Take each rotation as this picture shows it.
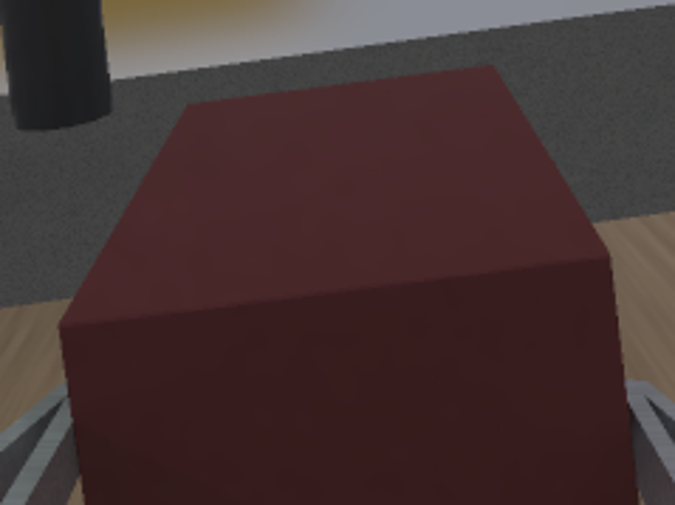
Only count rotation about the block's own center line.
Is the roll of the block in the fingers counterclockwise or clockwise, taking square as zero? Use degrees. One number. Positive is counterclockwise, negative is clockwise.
7

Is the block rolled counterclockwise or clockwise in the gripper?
counterclockwise
